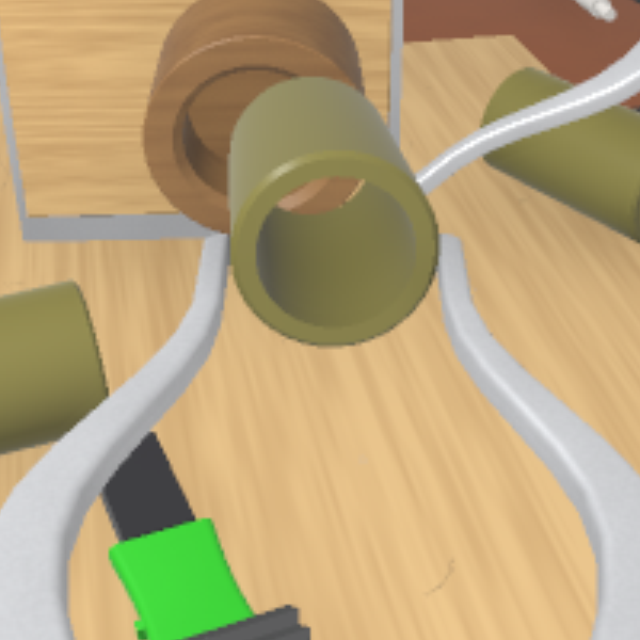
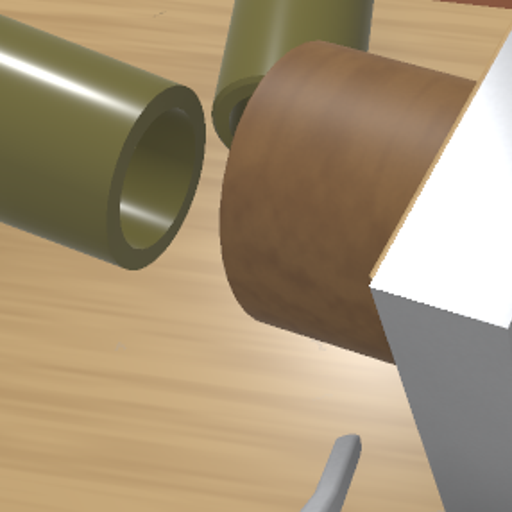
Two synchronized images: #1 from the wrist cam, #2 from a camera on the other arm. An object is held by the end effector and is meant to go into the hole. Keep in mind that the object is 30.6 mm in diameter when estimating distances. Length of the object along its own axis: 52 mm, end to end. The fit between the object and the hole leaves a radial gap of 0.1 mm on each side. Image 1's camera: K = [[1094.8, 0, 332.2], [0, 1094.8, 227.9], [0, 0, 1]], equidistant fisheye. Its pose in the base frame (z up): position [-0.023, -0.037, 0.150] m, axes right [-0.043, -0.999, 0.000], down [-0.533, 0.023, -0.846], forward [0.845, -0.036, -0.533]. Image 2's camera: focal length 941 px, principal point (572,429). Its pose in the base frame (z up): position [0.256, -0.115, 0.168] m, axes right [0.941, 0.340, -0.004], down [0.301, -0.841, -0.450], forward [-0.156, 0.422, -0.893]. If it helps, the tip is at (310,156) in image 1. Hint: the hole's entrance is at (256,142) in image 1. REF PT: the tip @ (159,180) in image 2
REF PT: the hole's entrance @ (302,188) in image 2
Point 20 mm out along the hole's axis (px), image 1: (254,191)
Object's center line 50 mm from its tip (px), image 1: (335,249)
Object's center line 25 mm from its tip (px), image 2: (7,122)
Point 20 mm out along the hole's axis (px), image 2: (198,157)
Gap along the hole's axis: 18.1 mm
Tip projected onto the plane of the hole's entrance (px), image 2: (260,210)
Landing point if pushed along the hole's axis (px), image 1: (308,113)

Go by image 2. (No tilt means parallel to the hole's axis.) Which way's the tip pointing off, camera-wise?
Away from the camera.

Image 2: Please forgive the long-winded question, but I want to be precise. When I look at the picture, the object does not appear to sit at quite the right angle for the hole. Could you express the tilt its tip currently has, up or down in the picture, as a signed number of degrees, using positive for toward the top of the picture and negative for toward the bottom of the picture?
-5°

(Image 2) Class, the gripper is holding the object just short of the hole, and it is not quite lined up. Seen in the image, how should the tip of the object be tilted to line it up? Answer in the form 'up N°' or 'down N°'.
up 5°

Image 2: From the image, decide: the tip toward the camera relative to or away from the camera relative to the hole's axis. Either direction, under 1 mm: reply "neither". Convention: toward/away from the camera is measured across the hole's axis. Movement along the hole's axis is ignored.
Toward

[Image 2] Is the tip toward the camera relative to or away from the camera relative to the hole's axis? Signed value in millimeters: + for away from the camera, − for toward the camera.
-11.3

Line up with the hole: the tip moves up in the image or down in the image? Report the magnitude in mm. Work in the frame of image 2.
Up, 5.3 mm

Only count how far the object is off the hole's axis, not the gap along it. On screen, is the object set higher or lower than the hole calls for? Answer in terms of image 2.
lower

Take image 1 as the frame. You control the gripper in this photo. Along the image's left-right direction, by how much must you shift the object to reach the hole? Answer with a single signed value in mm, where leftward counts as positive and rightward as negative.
+10.6 mm

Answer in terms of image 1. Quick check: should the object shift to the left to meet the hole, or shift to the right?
It should shift to the left.
